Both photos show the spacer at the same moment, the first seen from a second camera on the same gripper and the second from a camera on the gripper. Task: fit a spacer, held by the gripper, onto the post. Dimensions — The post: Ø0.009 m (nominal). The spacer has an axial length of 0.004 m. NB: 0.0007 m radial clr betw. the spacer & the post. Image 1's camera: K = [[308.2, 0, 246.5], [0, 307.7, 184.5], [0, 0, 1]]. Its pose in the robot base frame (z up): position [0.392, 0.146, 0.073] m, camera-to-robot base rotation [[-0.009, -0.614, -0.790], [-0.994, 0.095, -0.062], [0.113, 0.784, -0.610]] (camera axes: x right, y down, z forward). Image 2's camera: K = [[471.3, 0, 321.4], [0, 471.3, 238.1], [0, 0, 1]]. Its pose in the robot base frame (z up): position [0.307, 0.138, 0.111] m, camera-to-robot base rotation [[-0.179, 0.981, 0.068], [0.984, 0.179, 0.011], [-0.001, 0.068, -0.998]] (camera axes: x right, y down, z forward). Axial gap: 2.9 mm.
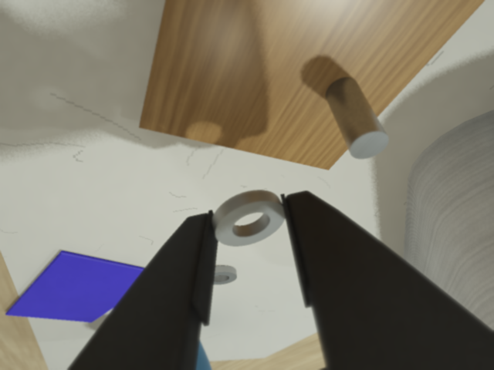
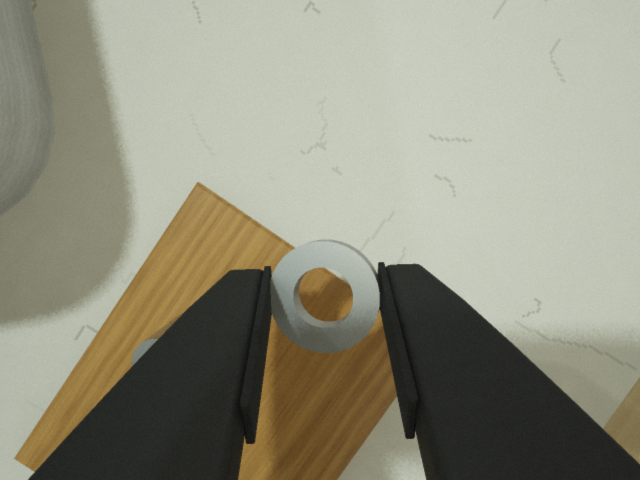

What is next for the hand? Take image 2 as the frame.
Swing the spacer's rear end 11° to the right, pivoting on its leading end. Move the spacer 3.22 cm to the left and 1.37 cm toward the bottom of the picture. Then guide it straight on.
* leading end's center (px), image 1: (246, 213)
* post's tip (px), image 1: (369, 146)
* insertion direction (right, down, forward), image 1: [-0.11, -0.78, 0.61]
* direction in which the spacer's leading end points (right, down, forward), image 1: [-0.30, -0.72, 0.63]
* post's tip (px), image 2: (155, 362)
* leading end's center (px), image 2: (327, 293)
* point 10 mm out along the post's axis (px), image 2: (134, 382)
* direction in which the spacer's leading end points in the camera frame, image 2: [0.20, -0.08, 0.98]
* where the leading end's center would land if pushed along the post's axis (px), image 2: (327, 290)
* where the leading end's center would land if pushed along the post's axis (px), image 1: (245, 204)
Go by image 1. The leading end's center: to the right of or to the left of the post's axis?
left
